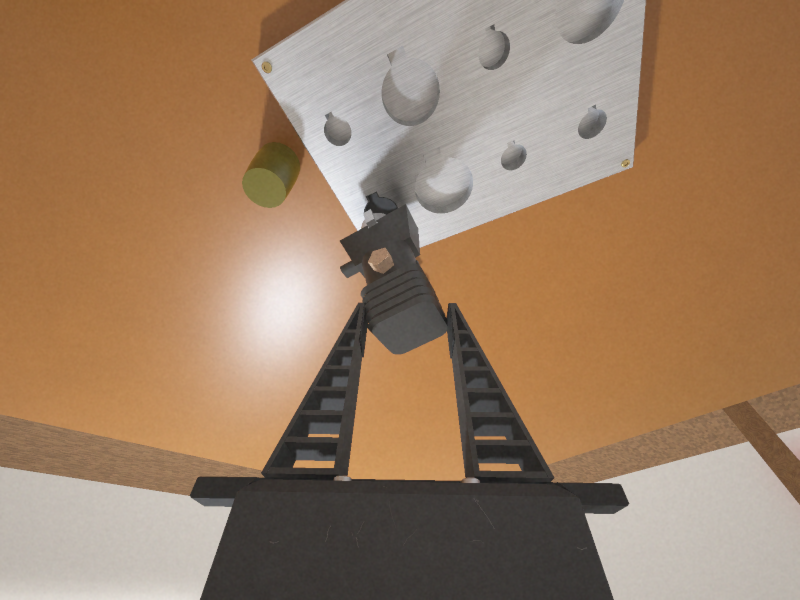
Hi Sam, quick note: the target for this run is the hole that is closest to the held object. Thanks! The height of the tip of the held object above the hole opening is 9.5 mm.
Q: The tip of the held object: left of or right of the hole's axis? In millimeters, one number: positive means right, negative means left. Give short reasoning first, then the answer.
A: Tip at [376, 226], hole at [381, 213]
Gap along the axis ≈ 9.5 mm
Pushed straight in, it lands at [377, 219]
Its miss has a component of 4.4 px left
Scale that way ≈ 1.48 px/mm
Offset = 4.4 / 1.48 = 3.0 mm
Final answer: -3.0
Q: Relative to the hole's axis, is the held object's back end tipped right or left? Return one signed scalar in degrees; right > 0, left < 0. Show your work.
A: Tip at [376, 226]
50 mm back along its center line: [393, 276]
If it were straight, that would be at [375, 275]
The difference has a component of 18.1 px right
At about 1.82 px/mm, that's 18.1 / 1.82 = 9.9 mm
Its back end leans asin(9.9 / 50) = 11° that way, so its tip points left
Final answer: 11
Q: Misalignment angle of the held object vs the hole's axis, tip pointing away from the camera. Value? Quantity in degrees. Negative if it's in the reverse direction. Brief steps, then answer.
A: Tip at [376, 226]
50 mm back along its center line: [393, 276]
If it were straight, that would be at [375, 275]
The difference has a component of 1.8 px farther from the camera
At about 1.4 px/mm, that's 1.8 / 1.4 = 1.3 mm
Its back end leans asin(1.3 / 50) = 1° that way, so its tip points closer to the camera
Final answer: -1
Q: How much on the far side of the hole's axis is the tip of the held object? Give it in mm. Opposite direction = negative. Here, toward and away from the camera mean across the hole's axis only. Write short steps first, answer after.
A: Tip at [376, 226], hole at [381, 213]
Gap along the axis ≈ 9.5 mm
Pushed straight in, it lands at [377, 219]
Its miss has a component of 5.6 px farther from the camera
Scale that way ≈ 1.33 px/mm
Offset = 5.6 / 1.33 = 4.2 mm
Final answer: 4.2
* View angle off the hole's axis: 29°
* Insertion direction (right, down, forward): [-0.04, -0.70, 0.72]
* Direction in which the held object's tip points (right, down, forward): [-0.23, -0.71, 0.67]
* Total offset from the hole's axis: 5.2 mm
